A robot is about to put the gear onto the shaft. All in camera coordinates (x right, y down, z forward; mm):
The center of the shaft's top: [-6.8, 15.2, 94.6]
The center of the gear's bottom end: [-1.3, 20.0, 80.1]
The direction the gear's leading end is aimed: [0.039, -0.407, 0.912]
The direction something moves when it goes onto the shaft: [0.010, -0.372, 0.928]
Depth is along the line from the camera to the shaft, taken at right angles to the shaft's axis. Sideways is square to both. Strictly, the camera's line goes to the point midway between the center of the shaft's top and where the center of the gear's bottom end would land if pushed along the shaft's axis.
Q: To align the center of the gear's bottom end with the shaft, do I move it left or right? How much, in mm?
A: left, 5.5 mm
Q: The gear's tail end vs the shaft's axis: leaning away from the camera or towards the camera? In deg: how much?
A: away, 2 degrees
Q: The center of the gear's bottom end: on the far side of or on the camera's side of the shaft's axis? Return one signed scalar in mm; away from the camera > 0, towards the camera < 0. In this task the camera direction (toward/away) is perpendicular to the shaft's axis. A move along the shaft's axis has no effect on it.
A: -1.5
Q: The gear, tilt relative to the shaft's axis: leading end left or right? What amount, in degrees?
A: right, 1 degree
